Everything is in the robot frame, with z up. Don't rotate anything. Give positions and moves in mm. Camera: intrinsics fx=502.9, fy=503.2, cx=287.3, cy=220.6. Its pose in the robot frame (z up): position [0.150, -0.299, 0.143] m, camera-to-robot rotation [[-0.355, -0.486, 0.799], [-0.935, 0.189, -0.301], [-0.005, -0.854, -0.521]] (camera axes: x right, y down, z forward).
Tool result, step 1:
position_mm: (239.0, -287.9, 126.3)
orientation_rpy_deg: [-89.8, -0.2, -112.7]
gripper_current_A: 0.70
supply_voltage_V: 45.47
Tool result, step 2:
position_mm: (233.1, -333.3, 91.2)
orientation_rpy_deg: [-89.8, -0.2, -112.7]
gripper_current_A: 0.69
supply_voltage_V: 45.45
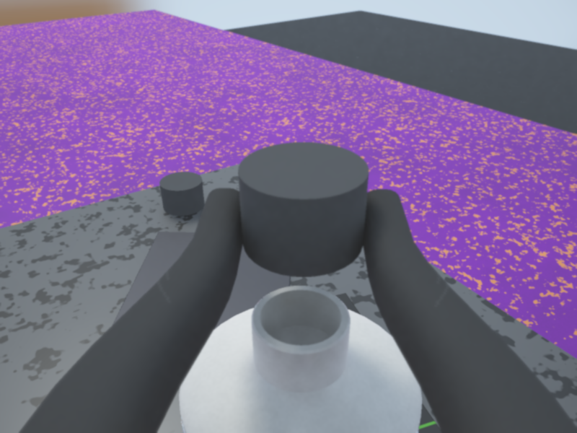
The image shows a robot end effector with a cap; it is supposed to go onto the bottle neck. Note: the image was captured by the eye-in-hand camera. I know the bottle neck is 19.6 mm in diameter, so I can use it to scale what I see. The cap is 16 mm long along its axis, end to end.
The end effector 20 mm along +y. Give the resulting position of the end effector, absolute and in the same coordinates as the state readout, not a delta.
(233.1, -313.3, 91.2)
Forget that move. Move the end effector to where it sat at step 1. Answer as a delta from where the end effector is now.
(5.9, 45.4, 35.1)
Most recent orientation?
[-89.8, -0.2, -112.7]
